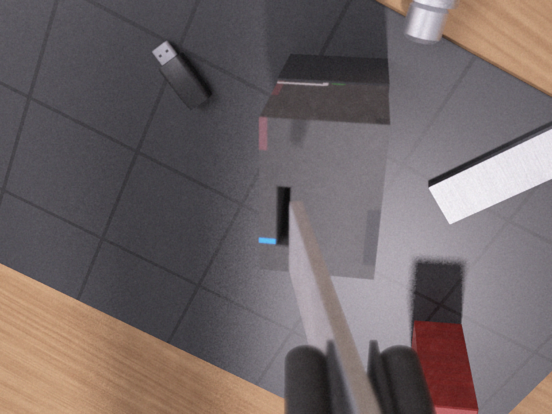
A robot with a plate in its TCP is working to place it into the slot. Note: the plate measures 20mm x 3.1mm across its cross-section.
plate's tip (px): (295, 235)
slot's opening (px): (283, 217)
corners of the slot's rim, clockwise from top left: (277, 186), (290, 187), (288, 246), (276, 245)
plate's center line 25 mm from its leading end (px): (312, 291)
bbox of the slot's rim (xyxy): [276, 186, 290, 246]
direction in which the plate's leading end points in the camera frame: [-0.12, -0.45, 0.89]
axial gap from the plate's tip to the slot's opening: 0.0311 m
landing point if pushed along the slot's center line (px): (307, 184)
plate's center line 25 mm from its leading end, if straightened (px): (281, 292)
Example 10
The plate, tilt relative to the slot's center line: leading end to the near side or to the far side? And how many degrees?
far side, 4°
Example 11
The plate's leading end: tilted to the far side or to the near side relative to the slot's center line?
far side
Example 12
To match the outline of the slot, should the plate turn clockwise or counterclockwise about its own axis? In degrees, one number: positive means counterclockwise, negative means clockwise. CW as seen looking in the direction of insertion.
-1
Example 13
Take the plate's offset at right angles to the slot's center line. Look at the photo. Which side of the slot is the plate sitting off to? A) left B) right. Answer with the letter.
B
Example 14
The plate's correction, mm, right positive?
-4.6 mm
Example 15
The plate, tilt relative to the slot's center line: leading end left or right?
left
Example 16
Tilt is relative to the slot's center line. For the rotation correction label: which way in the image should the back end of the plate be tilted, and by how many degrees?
Left, 15°
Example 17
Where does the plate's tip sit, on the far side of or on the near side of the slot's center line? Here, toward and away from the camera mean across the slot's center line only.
near side
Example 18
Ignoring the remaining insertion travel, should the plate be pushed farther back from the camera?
Yes.
